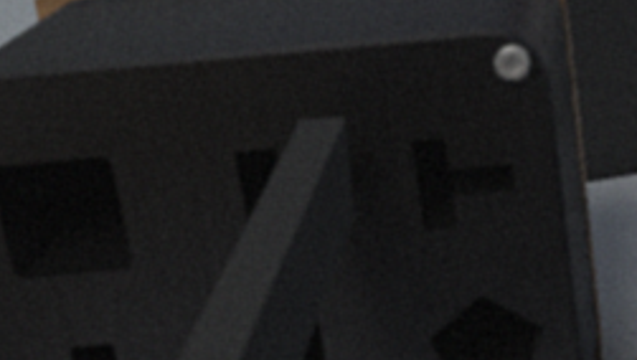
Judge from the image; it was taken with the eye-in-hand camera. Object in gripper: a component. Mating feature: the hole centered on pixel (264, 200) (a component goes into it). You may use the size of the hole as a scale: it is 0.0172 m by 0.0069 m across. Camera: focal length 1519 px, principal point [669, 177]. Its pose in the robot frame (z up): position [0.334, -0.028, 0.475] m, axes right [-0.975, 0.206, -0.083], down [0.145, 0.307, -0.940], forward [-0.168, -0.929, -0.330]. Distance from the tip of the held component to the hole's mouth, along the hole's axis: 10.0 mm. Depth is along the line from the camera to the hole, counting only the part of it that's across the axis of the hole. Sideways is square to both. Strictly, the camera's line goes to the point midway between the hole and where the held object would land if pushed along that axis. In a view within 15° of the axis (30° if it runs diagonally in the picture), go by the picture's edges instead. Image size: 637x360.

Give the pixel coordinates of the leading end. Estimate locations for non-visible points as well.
[328, 169]

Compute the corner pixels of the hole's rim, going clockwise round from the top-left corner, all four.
[233, 151], [276, 147], [294, 247], [252, 251]

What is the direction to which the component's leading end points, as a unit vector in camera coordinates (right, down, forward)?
[-0.03, -0.42, 0.91]

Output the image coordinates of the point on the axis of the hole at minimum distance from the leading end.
[250, 222]

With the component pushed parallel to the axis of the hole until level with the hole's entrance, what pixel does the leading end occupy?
[338, 149]

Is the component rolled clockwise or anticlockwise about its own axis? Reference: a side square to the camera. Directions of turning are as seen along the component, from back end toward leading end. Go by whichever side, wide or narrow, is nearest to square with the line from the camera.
anticlockwise

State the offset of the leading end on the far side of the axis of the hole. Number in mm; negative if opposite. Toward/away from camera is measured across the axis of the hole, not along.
-14

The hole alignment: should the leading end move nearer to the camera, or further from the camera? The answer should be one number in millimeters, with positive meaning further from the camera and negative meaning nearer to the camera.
+14

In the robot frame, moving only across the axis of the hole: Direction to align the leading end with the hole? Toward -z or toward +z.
-z

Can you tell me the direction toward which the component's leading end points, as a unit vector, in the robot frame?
[-0.19, -0.98, 0.10]

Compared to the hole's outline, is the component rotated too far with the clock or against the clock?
with

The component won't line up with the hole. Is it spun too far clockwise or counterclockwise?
It's spun 5° too far clockwise.

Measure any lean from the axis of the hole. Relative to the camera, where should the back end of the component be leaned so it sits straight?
Toward the camera

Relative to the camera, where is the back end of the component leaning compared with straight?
Away from the camera

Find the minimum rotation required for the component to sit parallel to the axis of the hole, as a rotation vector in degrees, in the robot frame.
[5, -1, 1]

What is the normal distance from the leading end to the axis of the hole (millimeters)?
15
